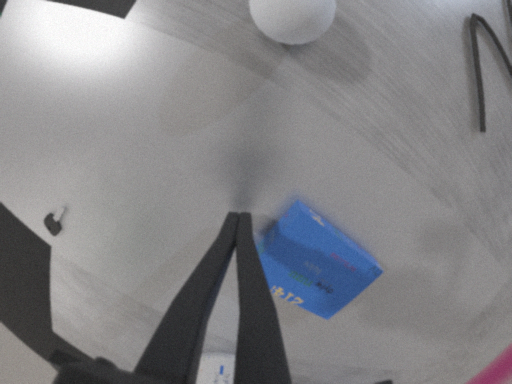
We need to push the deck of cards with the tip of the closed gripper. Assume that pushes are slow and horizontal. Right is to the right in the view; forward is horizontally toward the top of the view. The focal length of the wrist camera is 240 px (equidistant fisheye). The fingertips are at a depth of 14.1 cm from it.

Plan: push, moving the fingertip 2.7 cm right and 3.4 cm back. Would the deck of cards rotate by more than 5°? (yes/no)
yes

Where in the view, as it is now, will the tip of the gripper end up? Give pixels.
(282, 264)

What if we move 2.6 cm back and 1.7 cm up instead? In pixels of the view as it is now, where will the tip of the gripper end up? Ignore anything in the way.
(238, 271)

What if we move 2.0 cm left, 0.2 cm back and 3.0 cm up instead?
(195, 248)
